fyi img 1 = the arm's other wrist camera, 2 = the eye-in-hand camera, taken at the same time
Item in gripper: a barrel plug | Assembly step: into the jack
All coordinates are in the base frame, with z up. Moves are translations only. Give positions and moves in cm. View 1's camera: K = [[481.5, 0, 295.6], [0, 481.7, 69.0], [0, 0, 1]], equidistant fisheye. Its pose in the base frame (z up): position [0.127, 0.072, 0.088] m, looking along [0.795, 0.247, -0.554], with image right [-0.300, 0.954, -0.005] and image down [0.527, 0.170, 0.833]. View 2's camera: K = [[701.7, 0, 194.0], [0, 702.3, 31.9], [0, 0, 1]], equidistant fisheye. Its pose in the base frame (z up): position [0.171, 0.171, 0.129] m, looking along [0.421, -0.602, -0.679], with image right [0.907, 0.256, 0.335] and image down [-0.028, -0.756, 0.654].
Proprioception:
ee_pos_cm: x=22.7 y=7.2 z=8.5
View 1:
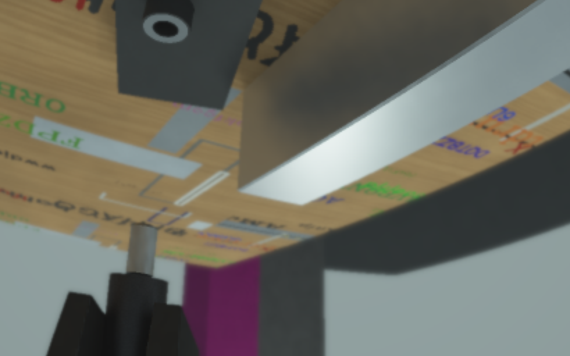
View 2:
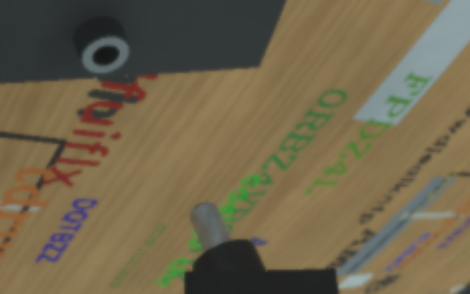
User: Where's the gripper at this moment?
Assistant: x=22.7 y=7.2 z=8.5
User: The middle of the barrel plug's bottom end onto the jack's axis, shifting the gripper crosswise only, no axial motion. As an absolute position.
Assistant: x=22.1 y=7.0 z=8.5
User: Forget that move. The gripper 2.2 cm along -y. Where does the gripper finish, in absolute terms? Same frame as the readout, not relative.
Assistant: x=22.7 y=5.0 z=8.5
